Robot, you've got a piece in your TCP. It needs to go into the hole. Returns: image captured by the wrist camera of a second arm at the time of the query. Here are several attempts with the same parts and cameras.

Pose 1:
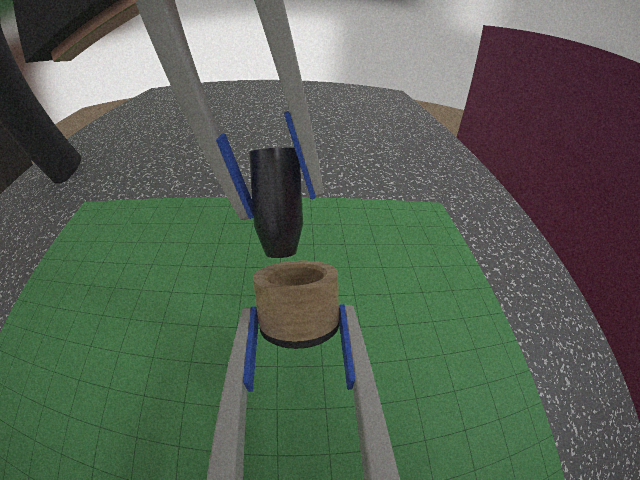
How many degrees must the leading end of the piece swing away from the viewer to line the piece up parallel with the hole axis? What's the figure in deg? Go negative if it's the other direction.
0

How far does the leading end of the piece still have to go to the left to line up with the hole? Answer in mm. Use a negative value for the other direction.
-5.3
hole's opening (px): [295, 273]
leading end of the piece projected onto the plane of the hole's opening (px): [282, 268]

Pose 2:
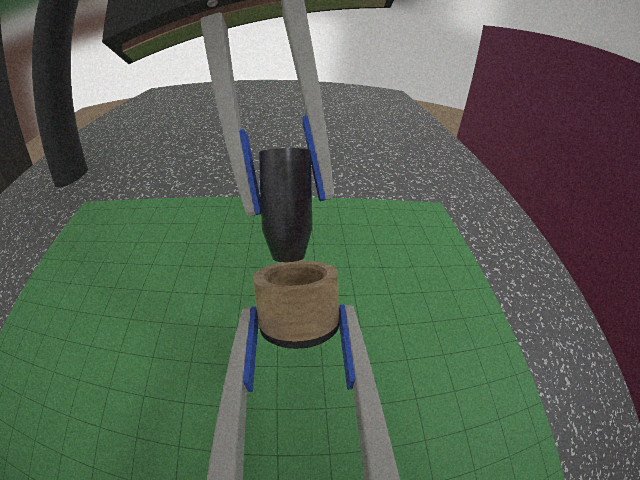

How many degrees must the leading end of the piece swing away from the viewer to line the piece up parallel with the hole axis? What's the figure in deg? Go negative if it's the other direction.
2

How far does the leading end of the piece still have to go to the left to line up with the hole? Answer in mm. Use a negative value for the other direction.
-2.3
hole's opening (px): [295, 273]
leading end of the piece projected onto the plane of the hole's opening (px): [289, 271]

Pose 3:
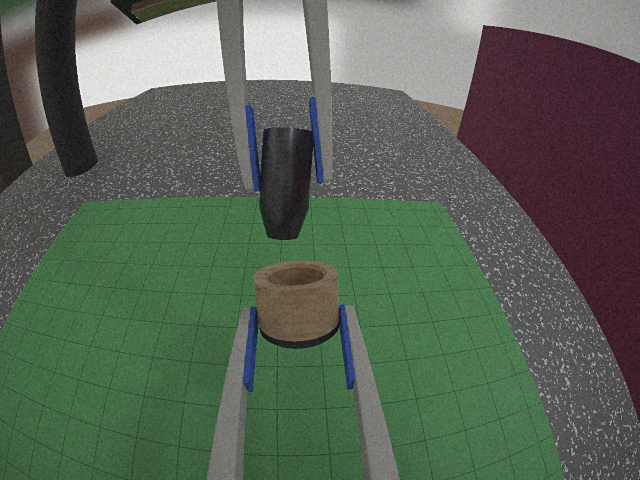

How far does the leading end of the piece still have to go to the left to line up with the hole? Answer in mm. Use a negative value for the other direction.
-4.1
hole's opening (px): [295, 273]
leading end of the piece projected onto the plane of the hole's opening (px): [285, 269]

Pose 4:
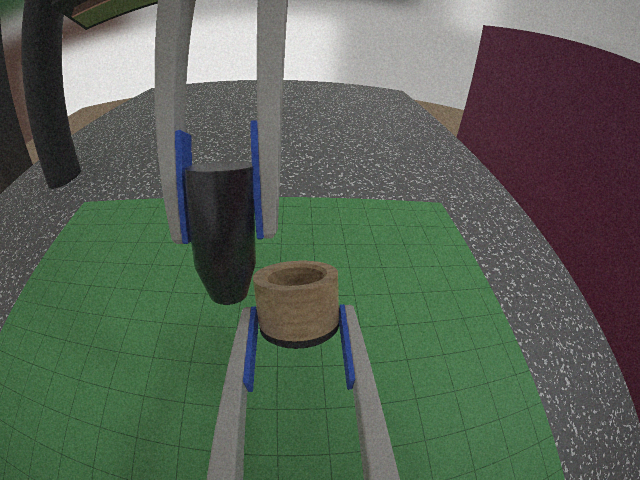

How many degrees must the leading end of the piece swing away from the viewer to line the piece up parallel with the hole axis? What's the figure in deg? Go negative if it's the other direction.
-10

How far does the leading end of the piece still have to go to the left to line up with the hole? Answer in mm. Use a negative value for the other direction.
-25.8
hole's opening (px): [295, 273]
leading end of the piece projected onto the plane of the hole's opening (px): [229, 297]

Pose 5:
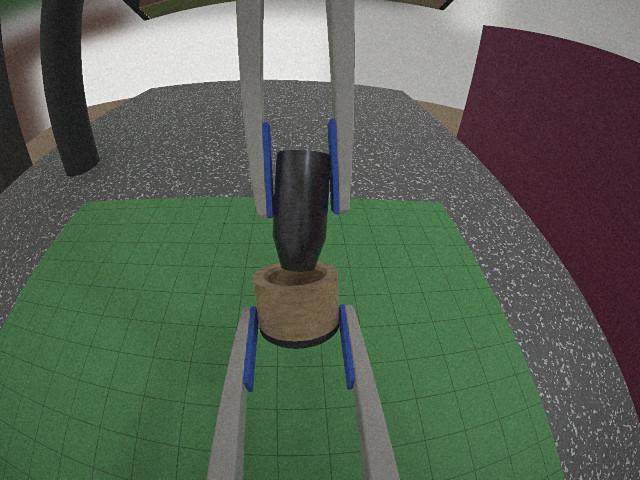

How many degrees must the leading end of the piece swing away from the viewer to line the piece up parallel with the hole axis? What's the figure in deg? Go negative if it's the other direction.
5

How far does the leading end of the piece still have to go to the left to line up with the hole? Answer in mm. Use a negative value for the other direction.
1.2
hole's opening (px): [295, 273]
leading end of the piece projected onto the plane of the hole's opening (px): [298, 277]

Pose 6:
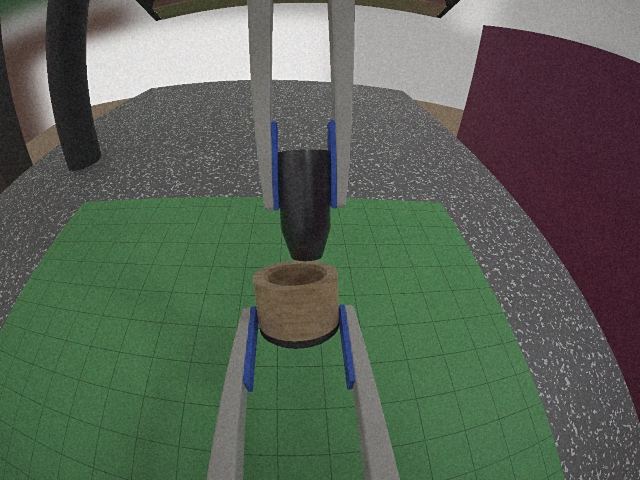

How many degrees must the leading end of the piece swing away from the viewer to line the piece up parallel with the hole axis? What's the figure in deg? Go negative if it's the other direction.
0

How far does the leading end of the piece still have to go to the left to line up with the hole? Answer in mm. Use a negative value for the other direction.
5.3
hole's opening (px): [295, 273]
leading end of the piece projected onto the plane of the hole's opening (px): [307, 268]

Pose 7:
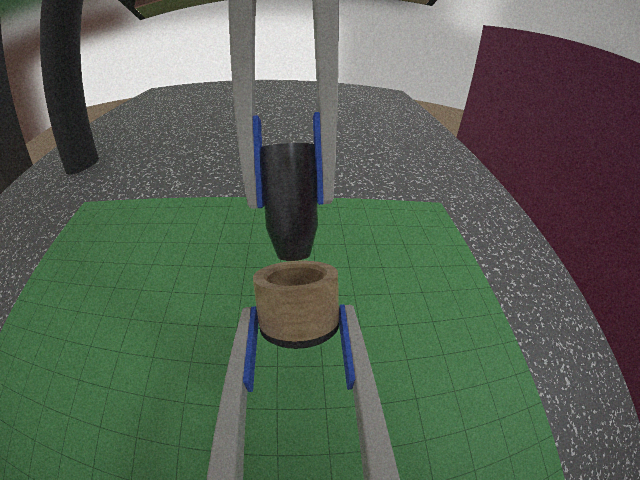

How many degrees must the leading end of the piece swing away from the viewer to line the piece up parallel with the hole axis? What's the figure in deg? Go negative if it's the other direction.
0

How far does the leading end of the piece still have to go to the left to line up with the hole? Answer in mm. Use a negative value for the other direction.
0.0
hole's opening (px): [295, 273]
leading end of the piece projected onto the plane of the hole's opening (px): [295, 273]
